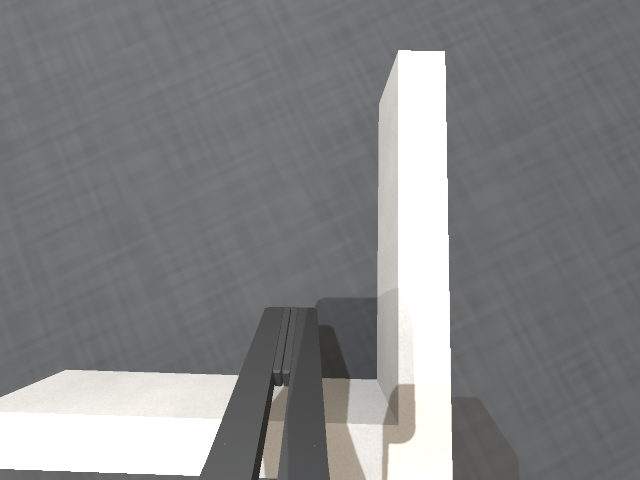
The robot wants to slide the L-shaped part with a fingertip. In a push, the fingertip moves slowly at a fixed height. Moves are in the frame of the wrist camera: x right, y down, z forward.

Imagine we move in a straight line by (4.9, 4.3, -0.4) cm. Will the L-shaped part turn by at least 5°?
No

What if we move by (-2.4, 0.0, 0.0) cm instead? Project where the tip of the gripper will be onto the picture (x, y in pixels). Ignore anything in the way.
(223, 313)

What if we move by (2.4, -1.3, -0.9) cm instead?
(366, 280)

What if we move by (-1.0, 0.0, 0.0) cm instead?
(264, 313)
